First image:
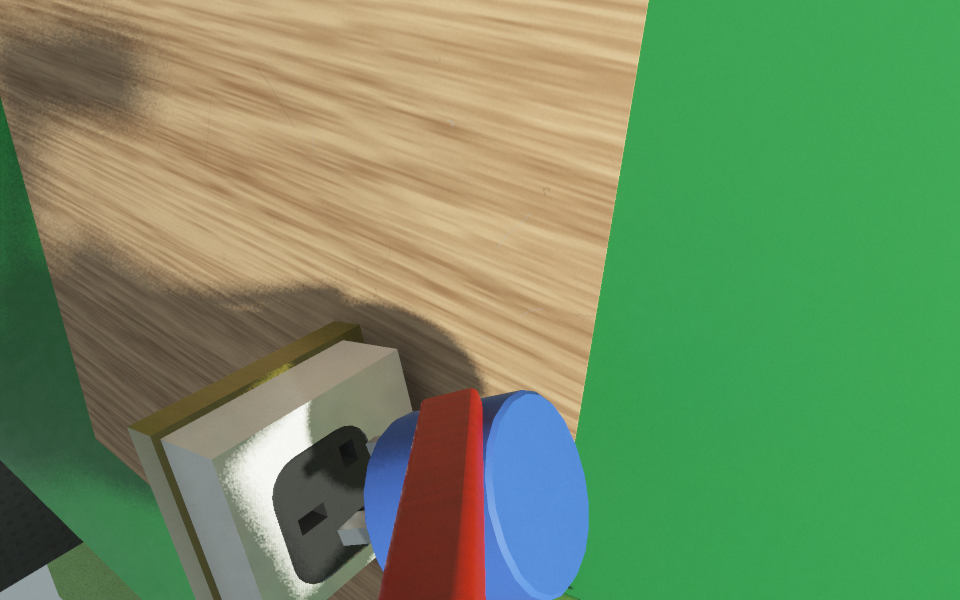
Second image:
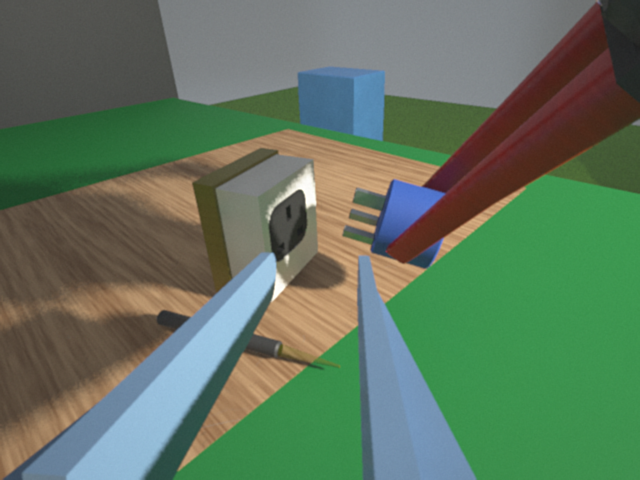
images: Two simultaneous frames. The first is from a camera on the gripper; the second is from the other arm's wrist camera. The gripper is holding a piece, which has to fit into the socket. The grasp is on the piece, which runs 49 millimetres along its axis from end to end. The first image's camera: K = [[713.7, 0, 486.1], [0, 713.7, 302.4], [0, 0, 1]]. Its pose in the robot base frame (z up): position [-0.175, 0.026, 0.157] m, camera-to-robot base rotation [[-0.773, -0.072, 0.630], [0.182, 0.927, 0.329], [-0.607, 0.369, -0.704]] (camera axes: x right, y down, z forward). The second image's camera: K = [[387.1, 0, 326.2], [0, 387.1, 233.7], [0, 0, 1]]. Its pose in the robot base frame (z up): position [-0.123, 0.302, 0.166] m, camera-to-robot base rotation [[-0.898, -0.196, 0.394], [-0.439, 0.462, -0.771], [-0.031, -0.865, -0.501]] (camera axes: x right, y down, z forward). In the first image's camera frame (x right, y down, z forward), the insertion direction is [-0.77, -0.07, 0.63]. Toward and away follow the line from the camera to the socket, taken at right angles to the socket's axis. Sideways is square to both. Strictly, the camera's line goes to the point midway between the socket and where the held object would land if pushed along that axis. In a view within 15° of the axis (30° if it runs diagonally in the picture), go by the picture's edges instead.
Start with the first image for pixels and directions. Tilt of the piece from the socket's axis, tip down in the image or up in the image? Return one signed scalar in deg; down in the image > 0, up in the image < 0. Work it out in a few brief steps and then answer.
Tip at (367, 511)
30 mm back along its center line: (469, 499)
If it were straight, that would be at (460, 546)
The difference has a component of 47.7 px up in the image
At about 4.78 px/mm, that's 47.7 / 4.78 = 10.0 mm
Its rear end leans asin(10.0 / 30) = 19° that way, so its tip points down in the image
Answer: 19
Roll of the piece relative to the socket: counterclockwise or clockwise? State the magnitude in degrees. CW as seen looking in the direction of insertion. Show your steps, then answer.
Across its tip, its midline runs from (345, 458) to (389, 562)
Matched to the socket, that would run from (343, 460) to (390, 559)
So it's rolled about 4° clockwise
Answer: 4° clockwise
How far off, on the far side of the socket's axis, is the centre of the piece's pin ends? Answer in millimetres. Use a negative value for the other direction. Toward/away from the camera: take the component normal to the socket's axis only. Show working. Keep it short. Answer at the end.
The first image: tip at (367, 511), socket at (333, 503)
The second image: tip at (350, 206), socket at (289, 224)
Let g be the gap along the axis, d the offset away from the first image's camera, and s the offset downward in the first image
s ≈ -1.4 mm
In the first image it looks 8.3 mm out along the axis: 0.68 g + 0.73 d = 8.3
In the second image it looks 30.8 mm out along the axis: 0.88 g - 0.14 d - 0.46 s = 30.8
Solving: g = 31.4 mm, d = -17.9 mm
Answer: -17.9
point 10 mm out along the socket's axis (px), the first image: (356, 512)
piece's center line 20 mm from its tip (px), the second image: (385, 217)
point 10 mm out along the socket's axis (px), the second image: (305, 228)
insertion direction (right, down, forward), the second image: [-0.90, -0.20, 0.39]
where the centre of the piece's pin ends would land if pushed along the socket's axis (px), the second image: (301, 197)
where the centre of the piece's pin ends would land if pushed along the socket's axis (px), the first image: (289, 481)
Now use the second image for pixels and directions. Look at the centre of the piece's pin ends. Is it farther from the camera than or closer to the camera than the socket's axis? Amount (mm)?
7.2 mm farther
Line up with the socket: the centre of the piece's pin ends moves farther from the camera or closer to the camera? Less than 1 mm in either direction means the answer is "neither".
closer
